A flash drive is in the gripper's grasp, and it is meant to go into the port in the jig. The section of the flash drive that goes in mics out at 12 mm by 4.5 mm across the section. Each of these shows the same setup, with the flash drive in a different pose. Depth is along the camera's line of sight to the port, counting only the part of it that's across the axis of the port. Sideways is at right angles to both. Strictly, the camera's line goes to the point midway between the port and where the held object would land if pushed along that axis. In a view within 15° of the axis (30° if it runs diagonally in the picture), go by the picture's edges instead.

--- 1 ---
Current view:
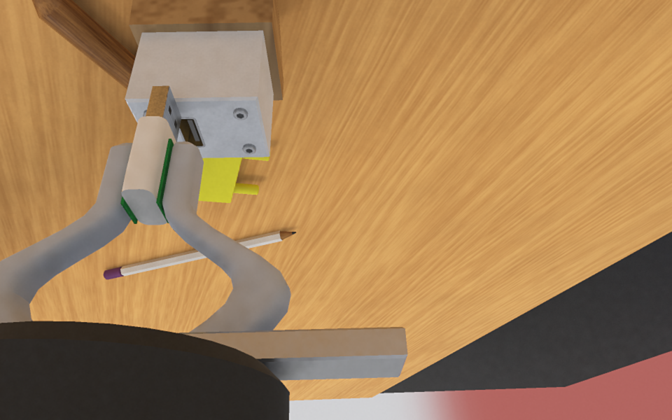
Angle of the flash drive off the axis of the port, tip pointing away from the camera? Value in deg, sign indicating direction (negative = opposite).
2
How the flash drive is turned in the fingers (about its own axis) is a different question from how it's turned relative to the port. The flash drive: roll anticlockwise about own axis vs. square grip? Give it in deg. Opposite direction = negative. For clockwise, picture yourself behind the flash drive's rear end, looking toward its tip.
0
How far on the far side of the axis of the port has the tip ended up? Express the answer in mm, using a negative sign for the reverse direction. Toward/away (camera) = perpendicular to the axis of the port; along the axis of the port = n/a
-12.3
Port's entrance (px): (190, 133)

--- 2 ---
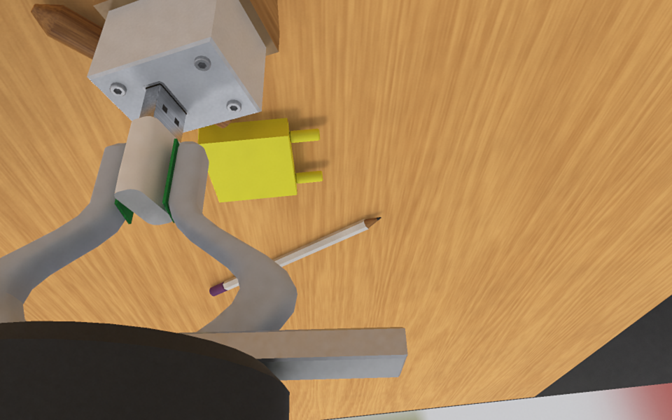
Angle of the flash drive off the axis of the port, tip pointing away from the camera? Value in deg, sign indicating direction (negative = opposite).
0
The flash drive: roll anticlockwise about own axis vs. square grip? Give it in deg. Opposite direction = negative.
19
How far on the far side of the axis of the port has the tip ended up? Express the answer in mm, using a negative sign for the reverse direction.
0.0
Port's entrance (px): (166, 101)

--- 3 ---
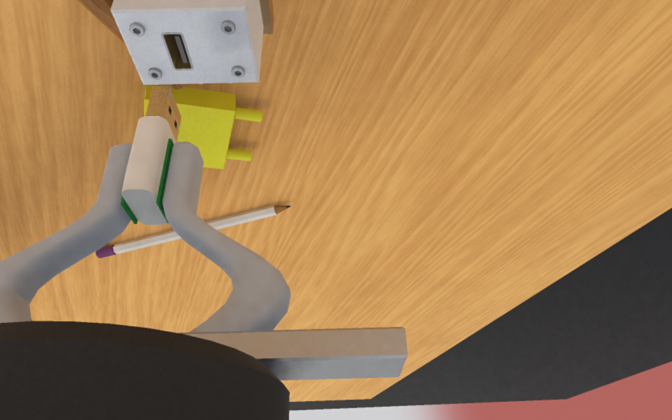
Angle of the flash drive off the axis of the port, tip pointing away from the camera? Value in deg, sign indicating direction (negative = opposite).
0
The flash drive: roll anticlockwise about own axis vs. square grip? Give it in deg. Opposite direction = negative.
0
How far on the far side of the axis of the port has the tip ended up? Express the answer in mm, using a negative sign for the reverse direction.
0.0
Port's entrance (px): (177, 52)

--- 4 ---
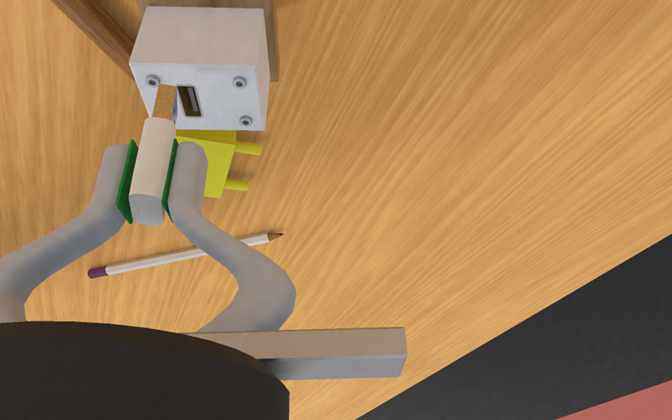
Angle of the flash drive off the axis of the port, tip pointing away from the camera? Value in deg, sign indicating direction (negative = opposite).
-5
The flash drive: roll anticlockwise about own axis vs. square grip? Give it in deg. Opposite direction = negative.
-15
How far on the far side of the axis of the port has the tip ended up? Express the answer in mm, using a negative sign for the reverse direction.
-12.6
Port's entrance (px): (189, 101)

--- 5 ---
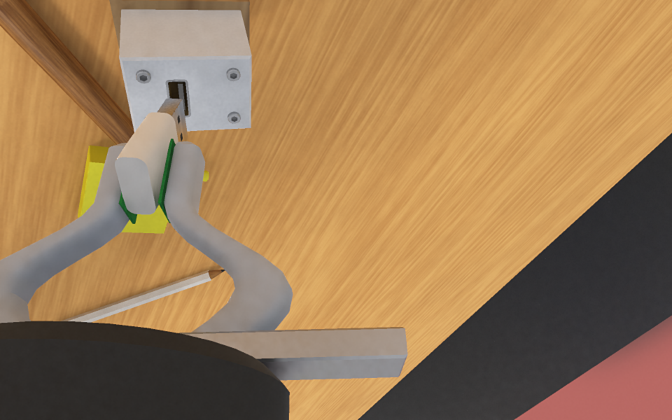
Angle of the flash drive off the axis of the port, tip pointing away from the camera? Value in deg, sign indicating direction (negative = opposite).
11
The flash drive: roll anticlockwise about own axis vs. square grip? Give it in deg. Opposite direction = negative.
-4
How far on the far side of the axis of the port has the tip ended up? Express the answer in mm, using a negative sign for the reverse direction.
-3.3
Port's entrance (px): (178, 99)

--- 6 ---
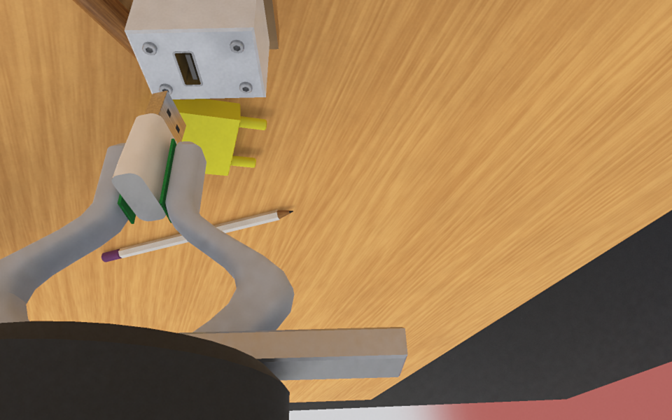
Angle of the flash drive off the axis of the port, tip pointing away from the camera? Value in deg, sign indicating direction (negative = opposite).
10
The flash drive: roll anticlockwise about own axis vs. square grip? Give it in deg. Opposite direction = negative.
11
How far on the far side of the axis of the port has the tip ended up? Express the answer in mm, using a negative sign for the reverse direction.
-3.0
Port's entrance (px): (188, 69)

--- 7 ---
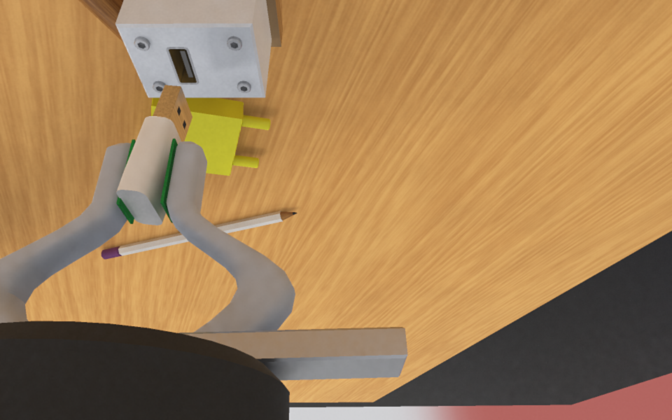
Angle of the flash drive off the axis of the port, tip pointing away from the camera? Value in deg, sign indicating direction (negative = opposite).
-3
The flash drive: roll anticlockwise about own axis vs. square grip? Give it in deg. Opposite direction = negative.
0
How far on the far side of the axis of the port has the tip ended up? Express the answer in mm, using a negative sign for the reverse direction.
-1.3
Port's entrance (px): (183, 66)
